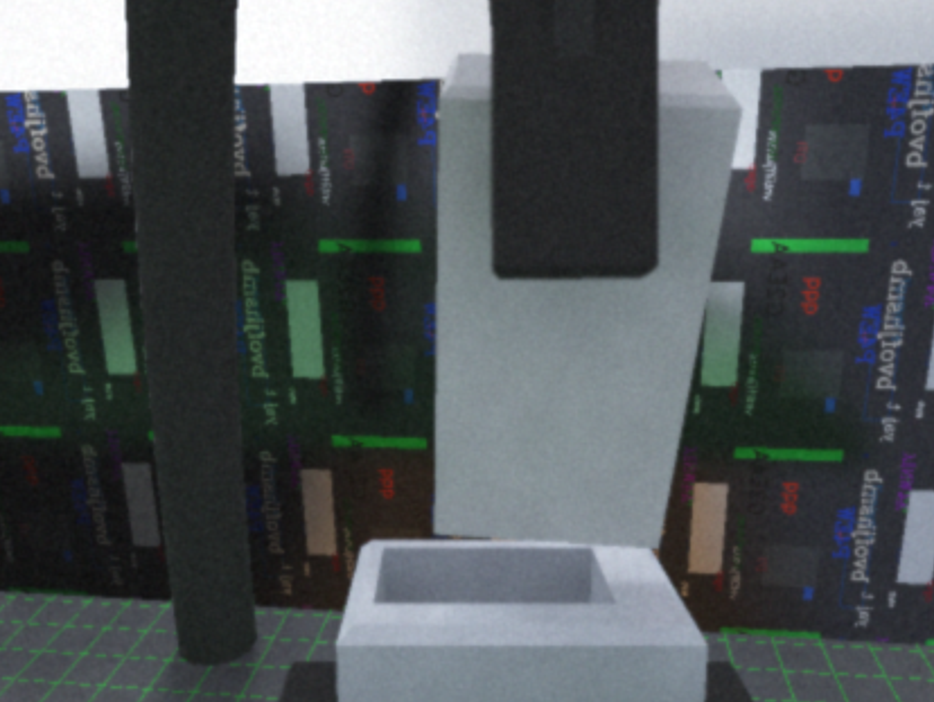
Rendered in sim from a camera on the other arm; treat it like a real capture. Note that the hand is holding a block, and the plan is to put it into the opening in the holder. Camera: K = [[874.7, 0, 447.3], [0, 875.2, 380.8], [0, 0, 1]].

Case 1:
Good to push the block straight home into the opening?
Not yet. Swing the block's back end 3 degrees left and 21 degrees away from the camera, pivoting on its tip. Turn it 4 degrees counterclockwise, as seen from its back end. Shift the block 6.9 mm left. Then slide it straight in.
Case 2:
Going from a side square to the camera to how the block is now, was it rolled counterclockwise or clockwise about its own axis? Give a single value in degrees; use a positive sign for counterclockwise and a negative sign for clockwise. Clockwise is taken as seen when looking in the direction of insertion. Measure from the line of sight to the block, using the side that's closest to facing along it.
+4
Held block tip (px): (544, 505)
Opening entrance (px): (490, 573)
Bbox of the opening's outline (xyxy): [372, 547, 616, 604]
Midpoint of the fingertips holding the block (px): (561, 288)
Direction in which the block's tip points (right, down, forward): [-0.02, 0.85, 0.53]
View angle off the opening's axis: 67 degrees
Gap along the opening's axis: 9.8 mm
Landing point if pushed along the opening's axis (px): (542, 575)
